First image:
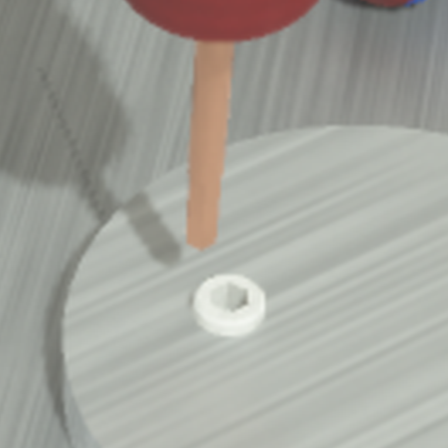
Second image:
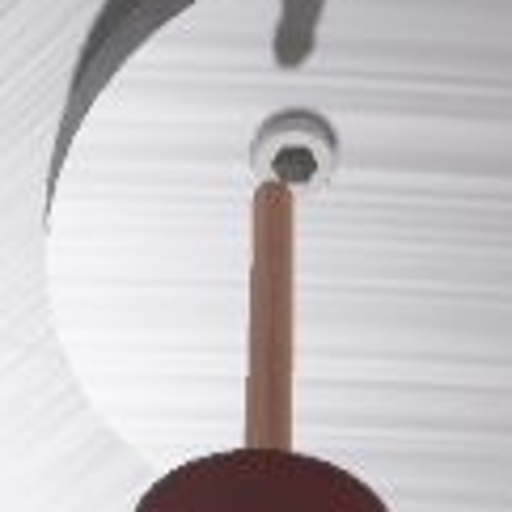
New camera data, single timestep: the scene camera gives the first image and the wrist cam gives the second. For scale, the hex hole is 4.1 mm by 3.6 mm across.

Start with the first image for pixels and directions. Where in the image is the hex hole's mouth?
x=229, y=297
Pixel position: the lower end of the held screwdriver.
x=200, y=237
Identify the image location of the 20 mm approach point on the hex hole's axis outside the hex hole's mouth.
x=241, y=136
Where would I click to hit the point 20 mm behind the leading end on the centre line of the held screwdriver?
x=210, y=97
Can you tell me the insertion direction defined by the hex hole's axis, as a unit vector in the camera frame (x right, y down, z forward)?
[0.03, 0.60, 0.80]
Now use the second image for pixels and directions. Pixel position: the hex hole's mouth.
x=294, y=165
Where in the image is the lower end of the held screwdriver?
x=273, y=193
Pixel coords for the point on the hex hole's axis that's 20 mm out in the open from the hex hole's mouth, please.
x=326, y=292
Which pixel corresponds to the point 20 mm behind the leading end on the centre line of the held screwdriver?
x=269, y=365
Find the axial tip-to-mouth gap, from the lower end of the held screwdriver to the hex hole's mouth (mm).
8.0
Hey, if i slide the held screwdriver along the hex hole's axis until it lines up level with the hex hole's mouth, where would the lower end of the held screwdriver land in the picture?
x=263, y=146
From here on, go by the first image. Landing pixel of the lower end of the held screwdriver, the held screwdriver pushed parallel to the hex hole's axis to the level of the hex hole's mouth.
x=197, y=298
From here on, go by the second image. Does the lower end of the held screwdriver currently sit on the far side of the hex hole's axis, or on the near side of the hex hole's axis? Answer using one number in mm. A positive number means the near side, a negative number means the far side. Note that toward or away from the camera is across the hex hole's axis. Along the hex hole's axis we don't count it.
2.3
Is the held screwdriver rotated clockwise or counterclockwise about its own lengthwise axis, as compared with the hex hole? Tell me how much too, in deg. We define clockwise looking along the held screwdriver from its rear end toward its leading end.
3° clockwise
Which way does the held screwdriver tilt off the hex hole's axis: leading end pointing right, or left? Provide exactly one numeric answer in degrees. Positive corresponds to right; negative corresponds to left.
8
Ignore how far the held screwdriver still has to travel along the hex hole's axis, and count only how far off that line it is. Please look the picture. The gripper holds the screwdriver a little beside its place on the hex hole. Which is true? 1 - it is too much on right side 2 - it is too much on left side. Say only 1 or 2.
2
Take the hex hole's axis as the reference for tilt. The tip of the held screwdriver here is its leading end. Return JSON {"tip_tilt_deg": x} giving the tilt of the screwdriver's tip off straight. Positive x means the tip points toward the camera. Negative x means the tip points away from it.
{"tip_tilt_deg": 7}
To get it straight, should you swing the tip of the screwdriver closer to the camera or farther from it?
farther
